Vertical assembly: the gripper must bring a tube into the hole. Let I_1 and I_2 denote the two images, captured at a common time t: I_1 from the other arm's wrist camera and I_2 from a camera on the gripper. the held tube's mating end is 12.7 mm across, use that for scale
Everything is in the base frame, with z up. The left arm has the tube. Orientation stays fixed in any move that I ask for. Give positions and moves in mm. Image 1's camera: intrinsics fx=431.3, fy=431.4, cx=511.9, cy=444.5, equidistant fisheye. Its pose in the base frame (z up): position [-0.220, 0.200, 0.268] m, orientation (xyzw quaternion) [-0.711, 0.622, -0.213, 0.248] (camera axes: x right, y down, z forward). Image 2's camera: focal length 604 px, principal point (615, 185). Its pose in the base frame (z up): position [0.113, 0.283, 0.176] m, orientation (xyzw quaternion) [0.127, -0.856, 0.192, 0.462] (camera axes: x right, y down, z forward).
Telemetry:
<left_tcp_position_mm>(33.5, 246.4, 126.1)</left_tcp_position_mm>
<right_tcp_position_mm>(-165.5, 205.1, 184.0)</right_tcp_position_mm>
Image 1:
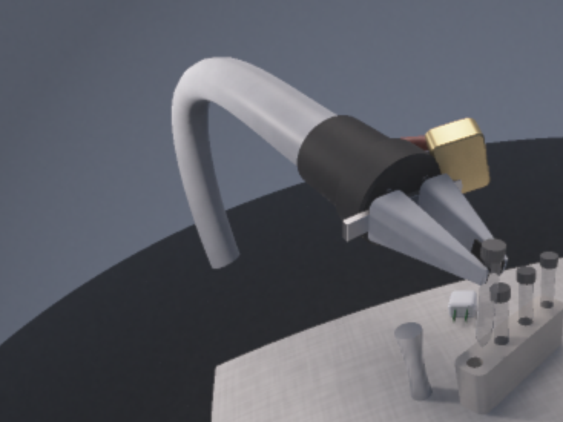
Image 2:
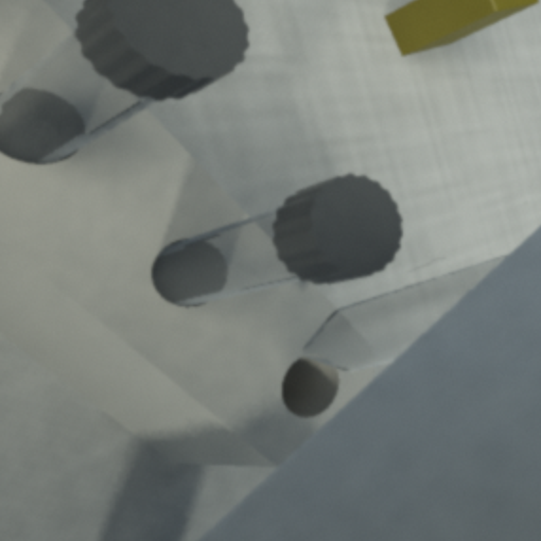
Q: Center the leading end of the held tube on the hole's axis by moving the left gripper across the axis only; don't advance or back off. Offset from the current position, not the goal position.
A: (-8.6, 5.1, 0.0)
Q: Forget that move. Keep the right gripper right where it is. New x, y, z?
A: (-165.5, 205.1, 184.0)
